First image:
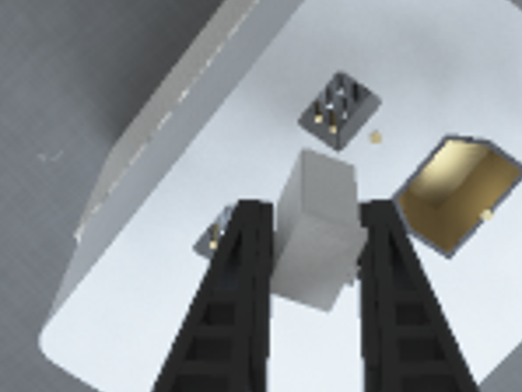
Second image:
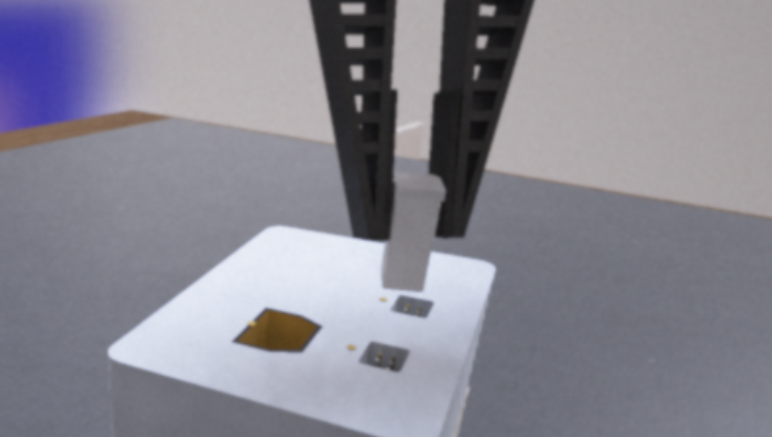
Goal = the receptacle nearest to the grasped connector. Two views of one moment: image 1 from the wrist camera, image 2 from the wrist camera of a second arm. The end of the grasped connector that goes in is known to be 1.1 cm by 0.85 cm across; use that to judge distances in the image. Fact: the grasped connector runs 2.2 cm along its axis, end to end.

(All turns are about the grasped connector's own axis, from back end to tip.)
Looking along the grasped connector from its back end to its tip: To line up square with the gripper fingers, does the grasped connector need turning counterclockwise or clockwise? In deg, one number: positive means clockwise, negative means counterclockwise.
-22
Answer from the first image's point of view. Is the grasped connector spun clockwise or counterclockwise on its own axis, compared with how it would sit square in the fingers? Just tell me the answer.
Clockwise
